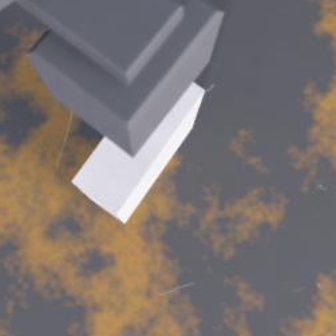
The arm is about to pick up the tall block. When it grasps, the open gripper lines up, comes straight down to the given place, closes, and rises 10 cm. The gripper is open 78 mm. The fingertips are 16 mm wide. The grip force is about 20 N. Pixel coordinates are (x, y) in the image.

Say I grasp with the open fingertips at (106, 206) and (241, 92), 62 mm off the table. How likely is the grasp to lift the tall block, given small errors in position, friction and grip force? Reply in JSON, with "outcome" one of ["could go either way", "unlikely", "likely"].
{"outcome": "unlikely"}
